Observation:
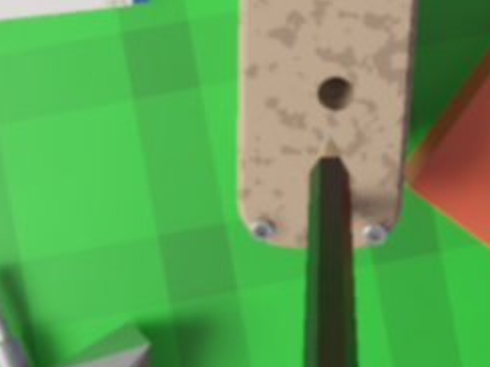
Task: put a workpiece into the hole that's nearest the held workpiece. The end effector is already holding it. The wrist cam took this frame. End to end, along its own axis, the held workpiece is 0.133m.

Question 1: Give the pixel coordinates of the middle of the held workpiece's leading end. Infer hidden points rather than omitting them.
(329, 135)
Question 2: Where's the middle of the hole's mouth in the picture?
(335, 93)
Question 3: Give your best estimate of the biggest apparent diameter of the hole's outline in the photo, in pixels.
38
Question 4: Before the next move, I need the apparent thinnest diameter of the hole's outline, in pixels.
35
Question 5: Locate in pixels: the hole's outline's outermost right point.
(355, 93)
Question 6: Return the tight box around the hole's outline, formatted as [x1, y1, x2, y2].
[316, 76, 355, 111]
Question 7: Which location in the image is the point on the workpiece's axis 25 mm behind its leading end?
(329, 208)
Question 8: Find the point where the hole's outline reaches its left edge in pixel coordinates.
(316, 94)
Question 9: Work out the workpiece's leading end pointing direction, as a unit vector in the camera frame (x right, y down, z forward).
[0.00, -0.32, 0.95]
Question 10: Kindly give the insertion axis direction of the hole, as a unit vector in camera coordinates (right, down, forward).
[0.00, -0.32, 0.95]
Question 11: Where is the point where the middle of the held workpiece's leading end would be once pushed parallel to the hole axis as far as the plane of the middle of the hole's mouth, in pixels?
(328, 93)
